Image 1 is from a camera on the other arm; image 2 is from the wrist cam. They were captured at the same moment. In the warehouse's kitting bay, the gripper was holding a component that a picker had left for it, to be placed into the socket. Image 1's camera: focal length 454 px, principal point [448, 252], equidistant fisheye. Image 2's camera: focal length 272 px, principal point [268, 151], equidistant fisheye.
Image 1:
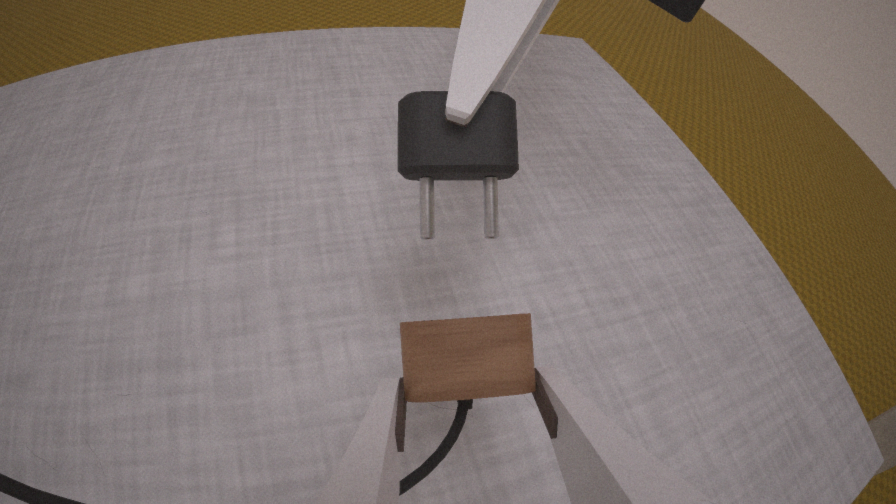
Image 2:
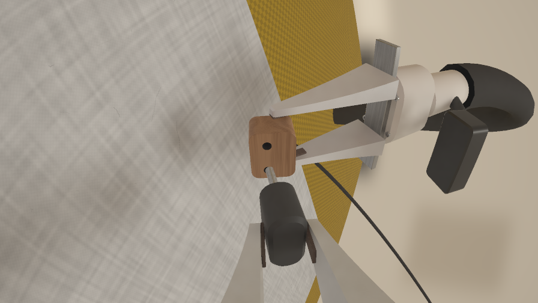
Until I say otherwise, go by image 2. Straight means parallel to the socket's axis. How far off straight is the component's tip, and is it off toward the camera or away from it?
3°, away from the camera

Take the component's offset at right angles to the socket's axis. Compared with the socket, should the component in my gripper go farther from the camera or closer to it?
It should go farther from the camera.

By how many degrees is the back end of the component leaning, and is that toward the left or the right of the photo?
8°, toward the right.
